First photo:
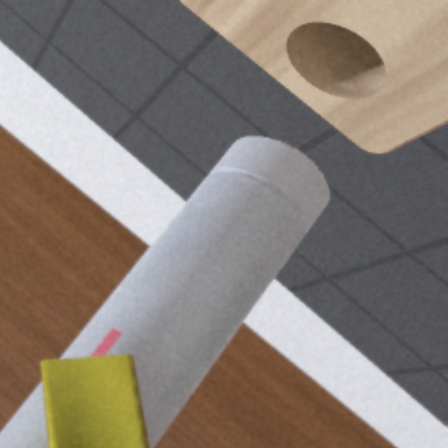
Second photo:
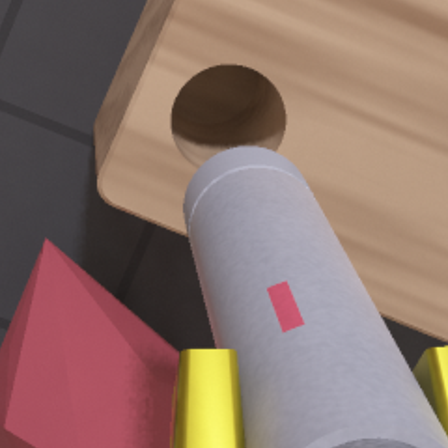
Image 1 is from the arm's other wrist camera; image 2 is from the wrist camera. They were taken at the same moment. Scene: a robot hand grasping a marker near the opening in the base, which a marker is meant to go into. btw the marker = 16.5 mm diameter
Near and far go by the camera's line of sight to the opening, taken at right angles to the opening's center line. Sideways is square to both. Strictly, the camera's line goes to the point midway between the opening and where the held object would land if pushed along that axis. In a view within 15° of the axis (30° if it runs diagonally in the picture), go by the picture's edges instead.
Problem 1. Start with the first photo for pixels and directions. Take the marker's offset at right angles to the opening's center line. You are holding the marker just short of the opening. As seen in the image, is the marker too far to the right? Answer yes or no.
Yes
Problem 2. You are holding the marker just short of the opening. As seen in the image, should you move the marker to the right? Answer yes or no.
No
